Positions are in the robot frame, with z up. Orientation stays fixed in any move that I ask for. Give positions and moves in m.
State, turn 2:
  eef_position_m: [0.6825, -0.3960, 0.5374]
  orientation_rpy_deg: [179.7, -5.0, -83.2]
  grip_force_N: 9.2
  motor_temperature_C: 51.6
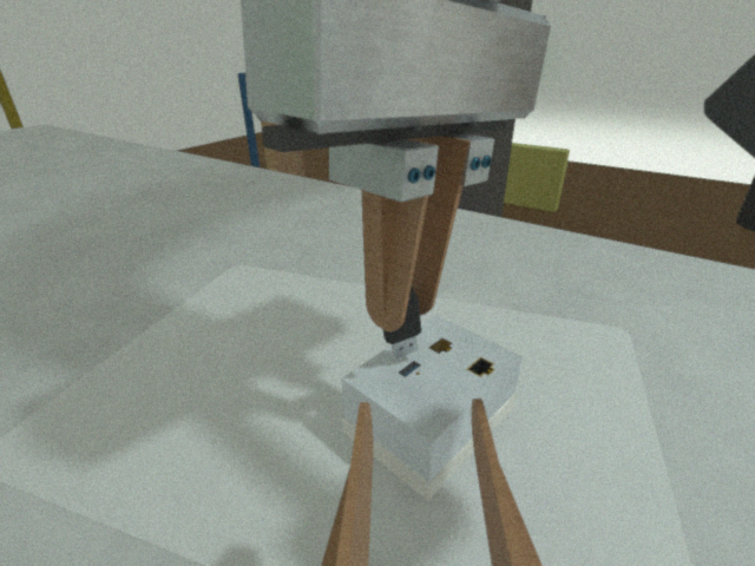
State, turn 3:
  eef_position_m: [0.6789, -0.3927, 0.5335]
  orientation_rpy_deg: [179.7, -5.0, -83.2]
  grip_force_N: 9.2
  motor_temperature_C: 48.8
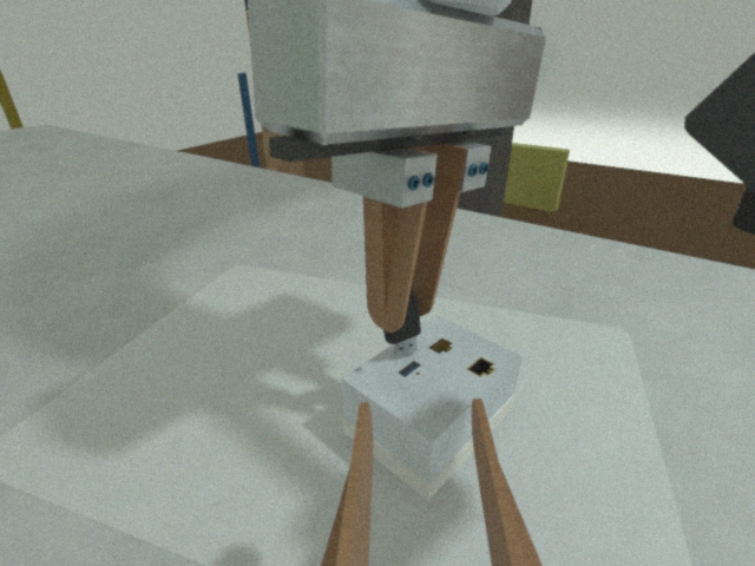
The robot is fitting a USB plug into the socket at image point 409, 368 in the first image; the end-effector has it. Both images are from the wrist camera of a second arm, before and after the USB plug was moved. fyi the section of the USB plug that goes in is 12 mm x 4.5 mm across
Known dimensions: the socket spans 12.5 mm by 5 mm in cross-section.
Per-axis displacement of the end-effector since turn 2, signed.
[-0.0036, 0.0033, -0.0039]
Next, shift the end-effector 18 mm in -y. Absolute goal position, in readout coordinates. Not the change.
[0.6789, -0.4107, 0.5335]
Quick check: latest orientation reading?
[179.7, -5.0, -83.2]
